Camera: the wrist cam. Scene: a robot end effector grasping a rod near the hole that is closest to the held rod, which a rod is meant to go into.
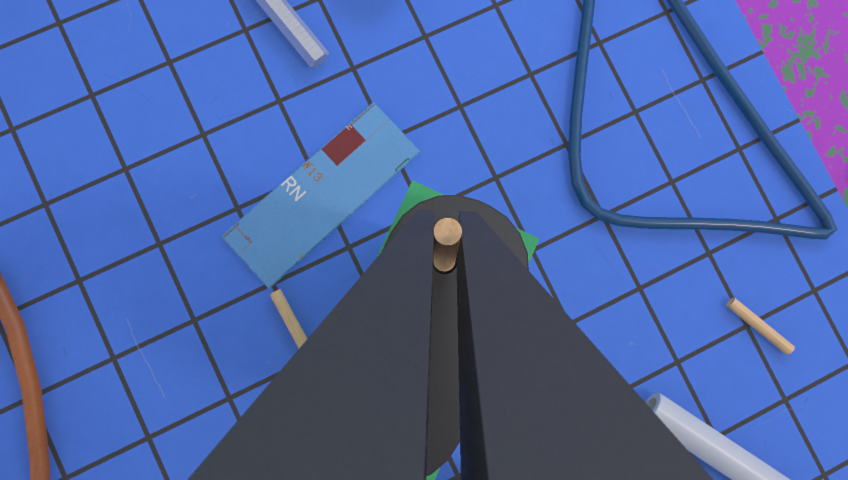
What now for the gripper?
Swing the rod's back end 4° right and 5° down in the image, pivoting on its tip. Then guide it straight in.
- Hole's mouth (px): (444, 261)
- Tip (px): (444, 260)
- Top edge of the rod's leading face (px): (444, 249)
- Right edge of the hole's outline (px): (457, 261)
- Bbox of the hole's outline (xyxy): [431, 247, 457, 274]
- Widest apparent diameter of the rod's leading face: 22 px
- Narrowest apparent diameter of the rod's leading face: 21 px
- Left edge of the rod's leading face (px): (433, 260)
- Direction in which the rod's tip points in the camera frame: [0.01, 0.19, 0.98]
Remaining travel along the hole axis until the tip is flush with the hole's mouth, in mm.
Unclear from nearly end-on: probably 0 to 13 mm. A look from the side would help.
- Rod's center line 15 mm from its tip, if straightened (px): (452, 254)
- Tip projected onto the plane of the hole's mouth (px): (443, 261)
